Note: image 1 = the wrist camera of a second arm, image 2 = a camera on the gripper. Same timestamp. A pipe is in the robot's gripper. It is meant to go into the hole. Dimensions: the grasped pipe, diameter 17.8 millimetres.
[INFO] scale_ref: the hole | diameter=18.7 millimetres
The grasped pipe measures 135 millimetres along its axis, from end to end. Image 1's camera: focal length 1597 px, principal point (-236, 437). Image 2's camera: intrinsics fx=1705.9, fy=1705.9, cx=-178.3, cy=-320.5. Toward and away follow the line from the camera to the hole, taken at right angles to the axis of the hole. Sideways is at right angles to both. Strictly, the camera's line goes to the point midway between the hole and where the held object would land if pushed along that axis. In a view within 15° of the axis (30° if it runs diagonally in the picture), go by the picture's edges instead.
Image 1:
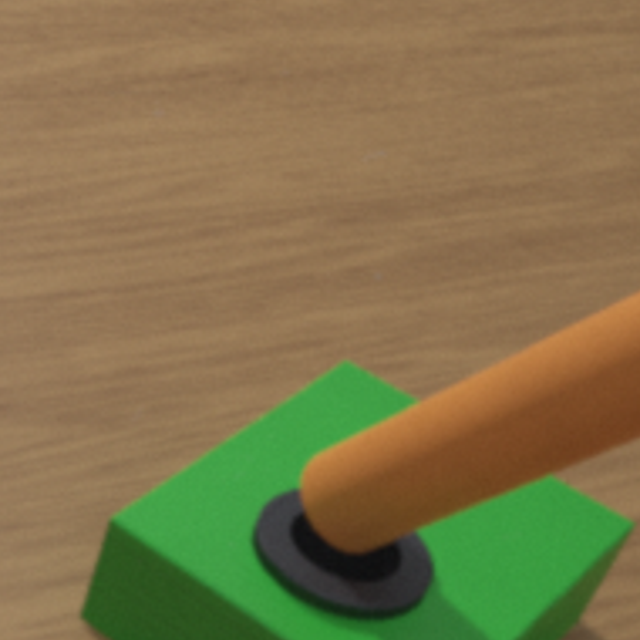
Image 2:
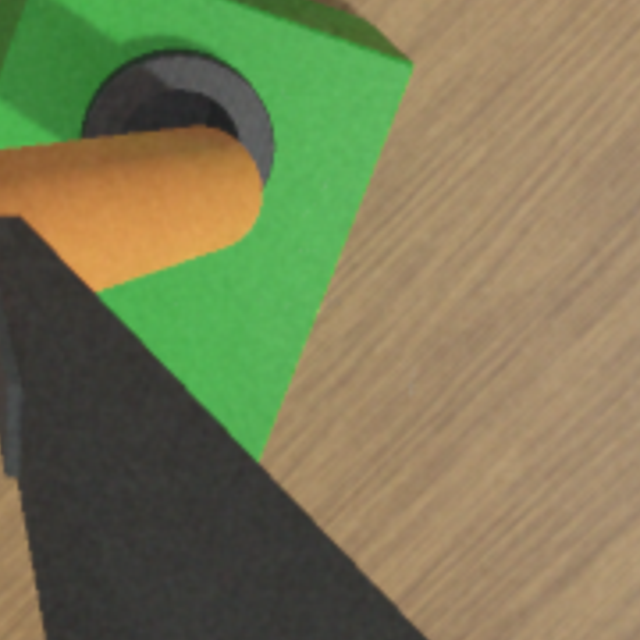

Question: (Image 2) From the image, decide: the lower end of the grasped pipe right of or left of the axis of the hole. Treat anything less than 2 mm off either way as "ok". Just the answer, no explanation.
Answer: ok
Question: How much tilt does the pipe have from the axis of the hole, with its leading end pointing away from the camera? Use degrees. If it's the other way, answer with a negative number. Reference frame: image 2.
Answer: 28.1
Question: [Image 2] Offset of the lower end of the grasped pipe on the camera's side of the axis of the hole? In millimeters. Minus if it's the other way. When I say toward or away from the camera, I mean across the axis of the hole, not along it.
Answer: -4.9
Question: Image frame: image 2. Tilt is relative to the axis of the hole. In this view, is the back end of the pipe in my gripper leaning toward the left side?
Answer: Yes
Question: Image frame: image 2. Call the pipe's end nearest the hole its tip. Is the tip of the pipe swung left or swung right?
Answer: It's swung right.
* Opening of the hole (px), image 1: (345, 543)
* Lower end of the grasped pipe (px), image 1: (344, 501)
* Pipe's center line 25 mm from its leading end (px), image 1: (453, 451)
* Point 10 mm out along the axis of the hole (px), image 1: (365, 499)
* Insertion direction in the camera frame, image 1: [-0.09, 0.77, 0.63]
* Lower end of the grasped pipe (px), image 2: (202, 187)
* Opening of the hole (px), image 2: (179, 148)
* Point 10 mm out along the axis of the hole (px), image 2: (192, 172)
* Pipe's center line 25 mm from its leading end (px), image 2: (151, 199)
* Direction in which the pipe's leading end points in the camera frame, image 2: [0.47, 0.19, 0.86]
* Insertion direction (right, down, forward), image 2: [0.02, -0.09, 1.00]
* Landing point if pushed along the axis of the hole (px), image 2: (195, 174)
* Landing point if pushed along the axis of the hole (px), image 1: (335, 523)
